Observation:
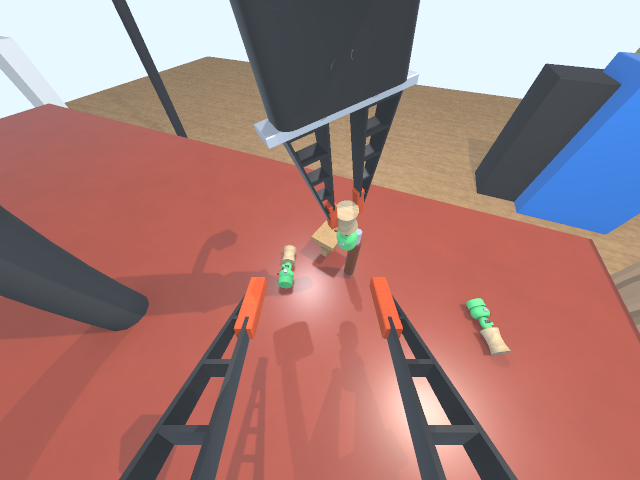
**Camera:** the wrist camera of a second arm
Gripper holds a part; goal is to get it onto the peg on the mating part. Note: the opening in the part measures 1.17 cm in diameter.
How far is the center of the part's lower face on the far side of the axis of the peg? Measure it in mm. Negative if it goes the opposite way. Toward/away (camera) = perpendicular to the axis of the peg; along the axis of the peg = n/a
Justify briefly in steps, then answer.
Leading end at (346,242), peg at (358,231)
Gap along the axis ≈ 7.2 mm
Pushed straight on, it lands at (346,245)
Its miss has a component of 16.2 px nearer to the camera
Scale that way ≈ 0.62 px/mm
Offset = 16.2 / 0.62 = 26.1 mm
So: -26.1
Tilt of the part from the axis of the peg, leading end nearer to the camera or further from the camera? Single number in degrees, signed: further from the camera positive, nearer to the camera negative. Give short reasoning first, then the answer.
Leading end at (346,242)
50 mm back along its center line: (346,220)
If it were straight, that would be at (352,211)
The difference has a component of 8.6 px nearer to the camera
At about 0.71 px/mm, that's 8.6 / 0.71 = 12.1 mm
Its back end leans asin(12.1 / 50) = 14° that way, so its leading end points further from the camera
So: +14
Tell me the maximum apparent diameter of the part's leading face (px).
19 px
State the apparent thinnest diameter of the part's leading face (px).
17 px
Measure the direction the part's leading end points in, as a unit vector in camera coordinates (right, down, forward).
[0.12, 0.46, 0.88]
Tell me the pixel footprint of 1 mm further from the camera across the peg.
0.6
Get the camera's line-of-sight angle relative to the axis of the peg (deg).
42°
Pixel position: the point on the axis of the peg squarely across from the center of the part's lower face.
(358,227)
